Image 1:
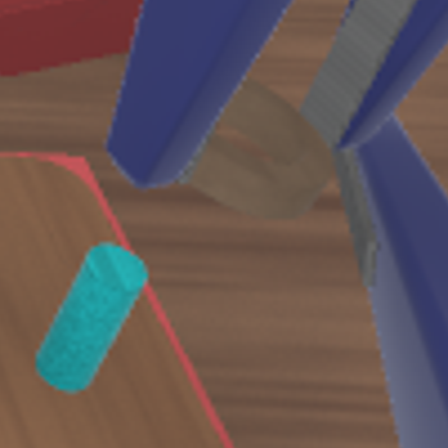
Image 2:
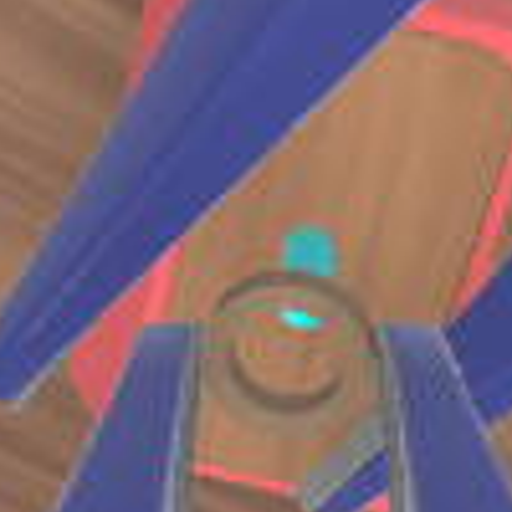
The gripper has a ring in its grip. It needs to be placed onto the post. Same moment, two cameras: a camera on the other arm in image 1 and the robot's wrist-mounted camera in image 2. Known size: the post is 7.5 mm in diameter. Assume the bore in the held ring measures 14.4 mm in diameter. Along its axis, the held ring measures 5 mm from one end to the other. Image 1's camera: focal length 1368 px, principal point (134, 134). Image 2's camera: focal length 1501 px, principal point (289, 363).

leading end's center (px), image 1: (225, 155)
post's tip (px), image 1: (117, 266)
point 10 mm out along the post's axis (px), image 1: (150, 204)
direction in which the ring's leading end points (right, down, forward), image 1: [-0.46, 0.77, 0.45]
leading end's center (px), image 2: (290, 344)
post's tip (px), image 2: (305, 303)
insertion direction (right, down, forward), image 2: [0.02, -0.48, 0.88]
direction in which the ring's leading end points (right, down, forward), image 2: [0.13, -0.48, 0.87]
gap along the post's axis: 21.1 mm
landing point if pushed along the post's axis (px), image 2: (293, 272)
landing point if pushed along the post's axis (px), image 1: (149, 291)
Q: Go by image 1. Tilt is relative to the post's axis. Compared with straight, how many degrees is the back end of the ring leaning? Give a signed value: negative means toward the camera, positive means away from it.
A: +5°
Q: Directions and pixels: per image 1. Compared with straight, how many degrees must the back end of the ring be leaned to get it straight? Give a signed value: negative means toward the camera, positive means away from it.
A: -5°
